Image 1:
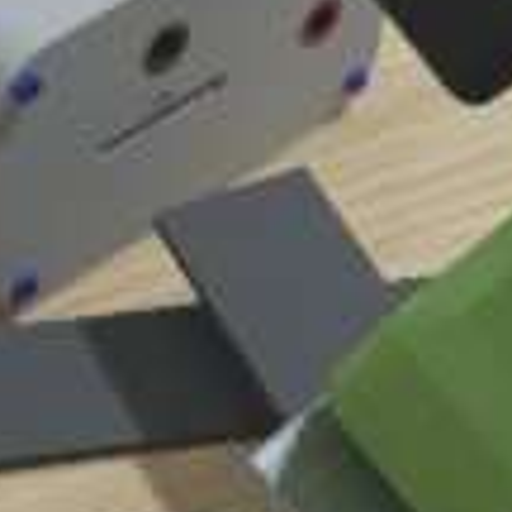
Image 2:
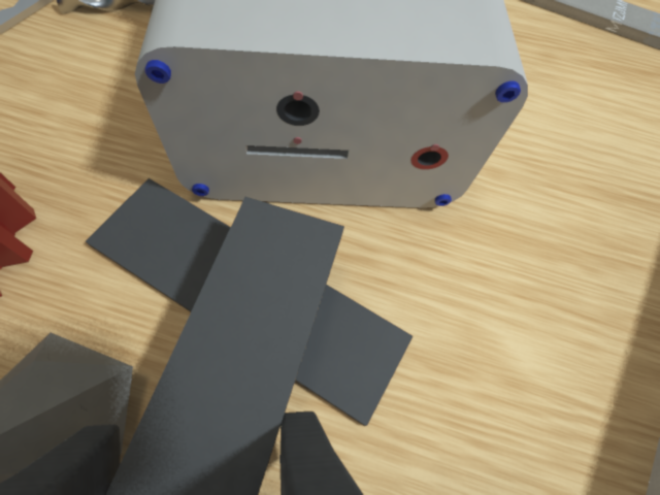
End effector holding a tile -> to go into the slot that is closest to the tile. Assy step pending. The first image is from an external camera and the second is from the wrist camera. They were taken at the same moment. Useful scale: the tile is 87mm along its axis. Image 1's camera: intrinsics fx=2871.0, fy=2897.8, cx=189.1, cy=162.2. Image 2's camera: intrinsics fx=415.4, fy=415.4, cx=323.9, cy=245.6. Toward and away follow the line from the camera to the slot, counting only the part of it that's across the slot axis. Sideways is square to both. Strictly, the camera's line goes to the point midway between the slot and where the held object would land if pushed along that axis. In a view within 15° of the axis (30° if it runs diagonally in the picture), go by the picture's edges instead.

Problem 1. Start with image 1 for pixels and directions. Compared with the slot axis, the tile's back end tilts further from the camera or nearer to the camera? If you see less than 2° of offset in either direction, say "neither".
nearer
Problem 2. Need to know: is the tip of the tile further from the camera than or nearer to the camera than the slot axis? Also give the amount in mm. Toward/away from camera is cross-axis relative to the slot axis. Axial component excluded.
3.5 mm further
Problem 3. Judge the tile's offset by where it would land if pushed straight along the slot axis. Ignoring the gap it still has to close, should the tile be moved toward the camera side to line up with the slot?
Yes
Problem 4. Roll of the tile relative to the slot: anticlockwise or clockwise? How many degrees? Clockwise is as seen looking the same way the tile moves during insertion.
0°
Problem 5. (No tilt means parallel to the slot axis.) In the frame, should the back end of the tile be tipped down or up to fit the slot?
up
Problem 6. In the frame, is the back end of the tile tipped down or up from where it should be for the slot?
down
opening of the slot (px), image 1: (162, 117)
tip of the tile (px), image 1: (228, 194)
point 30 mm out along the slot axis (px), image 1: (302, 230)
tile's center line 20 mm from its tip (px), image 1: (291, 287)
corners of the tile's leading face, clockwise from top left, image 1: (153, 211), (304, 163), (302, 178), (152, 226)
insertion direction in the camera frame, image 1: [-0.67, -0.55, 0.50]
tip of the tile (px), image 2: (294, 213)
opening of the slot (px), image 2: (297, 152)
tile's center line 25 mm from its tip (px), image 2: (257, 309)
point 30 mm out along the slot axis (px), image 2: (292, 263)
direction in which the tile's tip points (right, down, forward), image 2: [0.29, -0.85, 0.43]
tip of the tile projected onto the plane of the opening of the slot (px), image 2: (296, 163)
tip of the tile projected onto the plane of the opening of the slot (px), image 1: (160, 139)
